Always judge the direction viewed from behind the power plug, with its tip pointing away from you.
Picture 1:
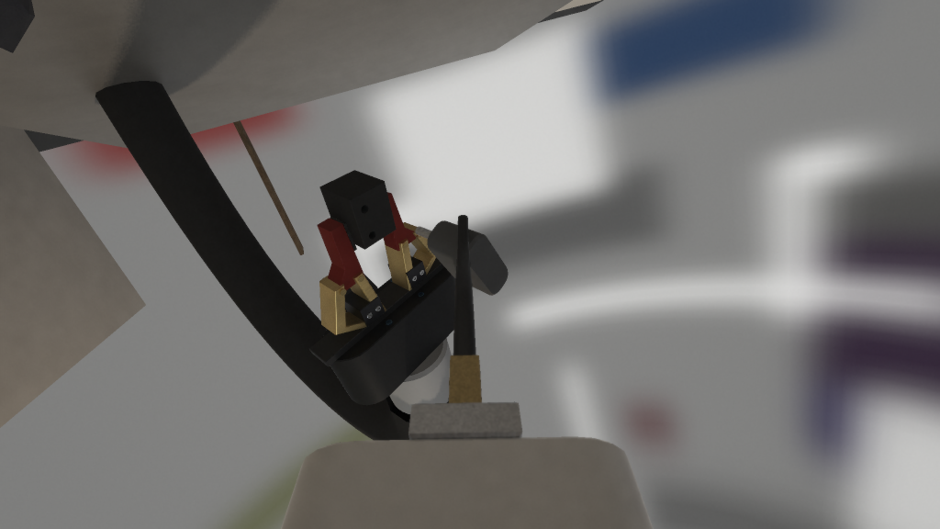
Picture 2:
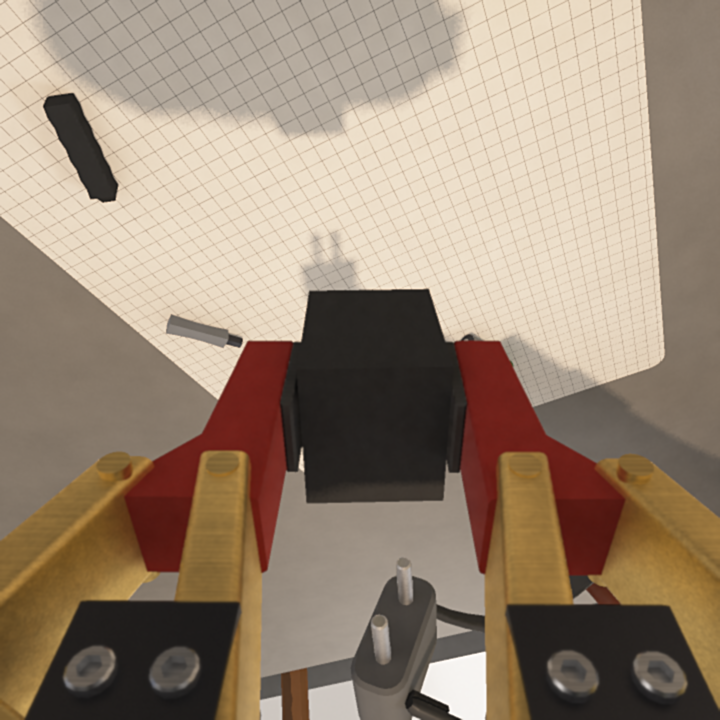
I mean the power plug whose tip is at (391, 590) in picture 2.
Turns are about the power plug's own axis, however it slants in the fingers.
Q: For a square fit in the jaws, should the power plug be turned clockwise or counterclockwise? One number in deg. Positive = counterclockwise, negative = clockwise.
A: -29
